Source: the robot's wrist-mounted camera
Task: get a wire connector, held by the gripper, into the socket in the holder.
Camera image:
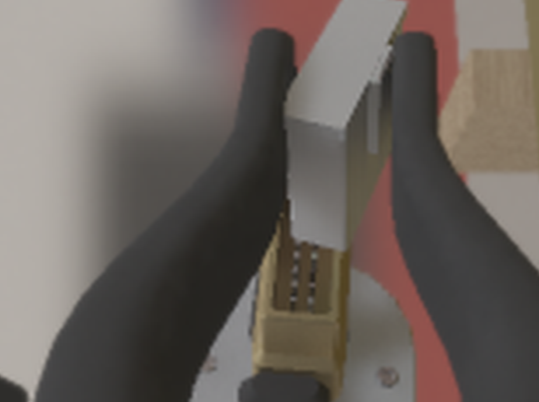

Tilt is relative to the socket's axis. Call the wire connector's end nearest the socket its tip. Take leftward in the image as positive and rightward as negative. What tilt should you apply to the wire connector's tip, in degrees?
4°

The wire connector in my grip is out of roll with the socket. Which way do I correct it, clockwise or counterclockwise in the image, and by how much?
Counterclockwise, by 16°.

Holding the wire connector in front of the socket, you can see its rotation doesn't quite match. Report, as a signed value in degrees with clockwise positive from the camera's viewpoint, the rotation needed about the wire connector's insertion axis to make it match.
-16 degrees

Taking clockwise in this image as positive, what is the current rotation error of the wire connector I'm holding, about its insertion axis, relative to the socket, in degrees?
+16°

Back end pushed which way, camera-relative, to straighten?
Toward the camera.

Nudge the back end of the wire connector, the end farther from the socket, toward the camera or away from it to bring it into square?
Toward the camera

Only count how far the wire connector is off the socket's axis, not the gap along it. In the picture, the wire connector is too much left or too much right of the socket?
Too much right

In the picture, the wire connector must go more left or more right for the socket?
More left

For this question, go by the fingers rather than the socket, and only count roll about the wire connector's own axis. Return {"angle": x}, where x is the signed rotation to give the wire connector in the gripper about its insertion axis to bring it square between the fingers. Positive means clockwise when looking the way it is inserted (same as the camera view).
{"angle": -16}

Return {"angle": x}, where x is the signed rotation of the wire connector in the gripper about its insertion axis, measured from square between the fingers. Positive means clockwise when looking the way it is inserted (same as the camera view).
{"angle": 16}

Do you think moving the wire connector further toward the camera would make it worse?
No
